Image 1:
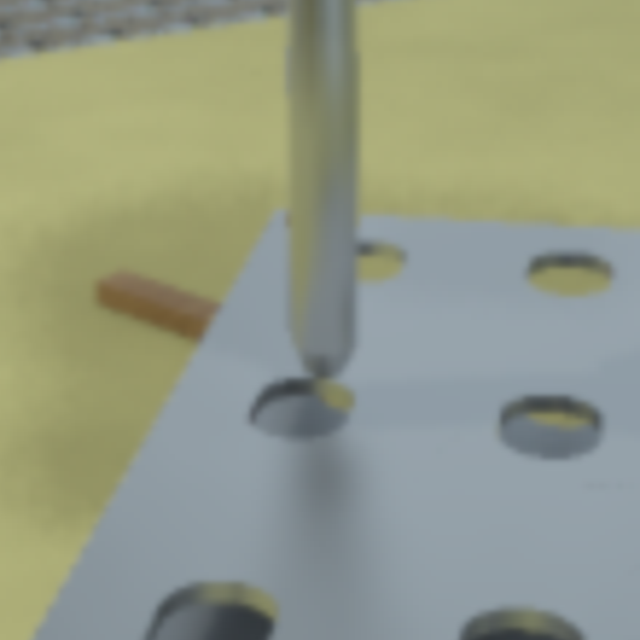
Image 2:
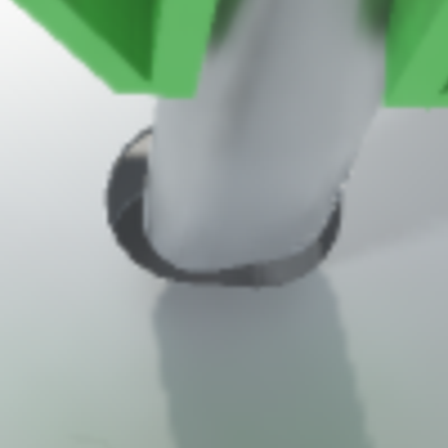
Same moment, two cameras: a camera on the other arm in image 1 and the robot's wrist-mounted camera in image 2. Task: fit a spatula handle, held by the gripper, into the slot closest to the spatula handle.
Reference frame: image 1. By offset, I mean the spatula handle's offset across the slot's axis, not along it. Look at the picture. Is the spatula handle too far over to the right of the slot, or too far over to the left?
right
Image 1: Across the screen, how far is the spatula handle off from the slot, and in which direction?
2.5 mm to the right
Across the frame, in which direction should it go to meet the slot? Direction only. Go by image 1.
left
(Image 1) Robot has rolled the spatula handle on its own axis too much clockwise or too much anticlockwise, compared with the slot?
anticlockwise
